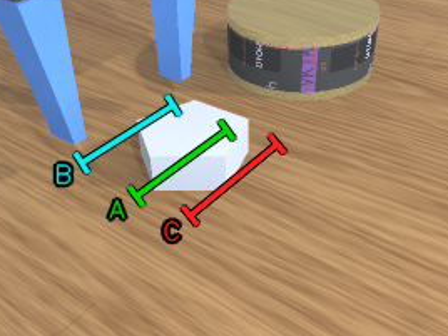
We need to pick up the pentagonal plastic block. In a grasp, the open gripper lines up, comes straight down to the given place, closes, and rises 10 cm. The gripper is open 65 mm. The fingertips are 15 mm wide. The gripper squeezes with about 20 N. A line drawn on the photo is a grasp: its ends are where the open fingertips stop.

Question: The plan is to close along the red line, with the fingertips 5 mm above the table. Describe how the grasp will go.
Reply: It slips out as the fingers close.
